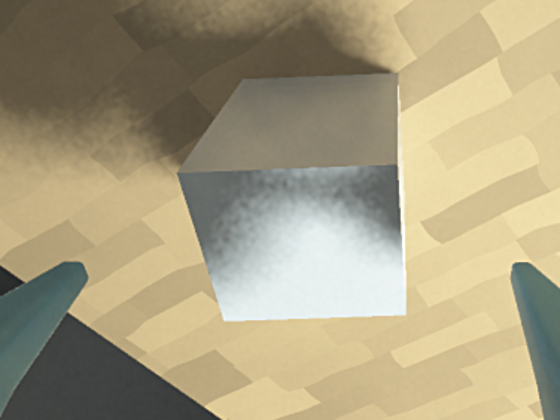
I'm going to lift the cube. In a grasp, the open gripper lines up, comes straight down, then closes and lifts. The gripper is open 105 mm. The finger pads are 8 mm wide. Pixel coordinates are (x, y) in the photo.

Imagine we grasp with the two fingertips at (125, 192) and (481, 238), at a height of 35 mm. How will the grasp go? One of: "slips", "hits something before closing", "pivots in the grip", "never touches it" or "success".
success
